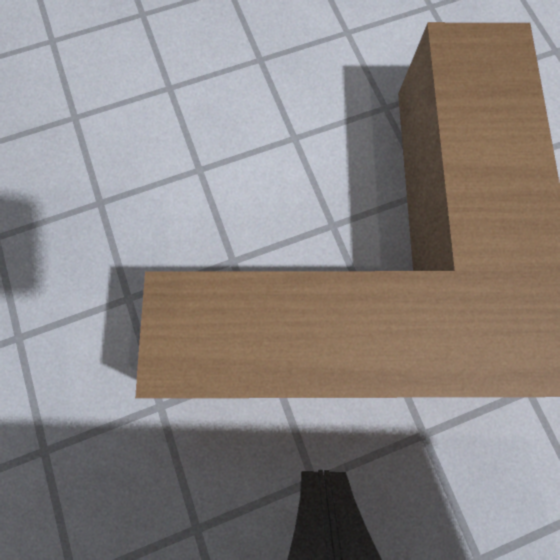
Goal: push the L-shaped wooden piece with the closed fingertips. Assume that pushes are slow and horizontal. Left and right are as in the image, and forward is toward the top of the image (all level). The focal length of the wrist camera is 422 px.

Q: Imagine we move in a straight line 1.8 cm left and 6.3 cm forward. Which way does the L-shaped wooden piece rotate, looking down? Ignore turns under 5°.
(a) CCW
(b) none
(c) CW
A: c

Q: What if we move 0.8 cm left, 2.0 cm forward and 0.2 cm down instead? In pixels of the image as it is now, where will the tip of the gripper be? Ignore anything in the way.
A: (282, 396)

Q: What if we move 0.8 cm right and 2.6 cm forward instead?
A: (352, 369)

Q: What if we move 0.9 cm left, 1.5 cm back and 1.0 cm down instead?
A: (280, 555)
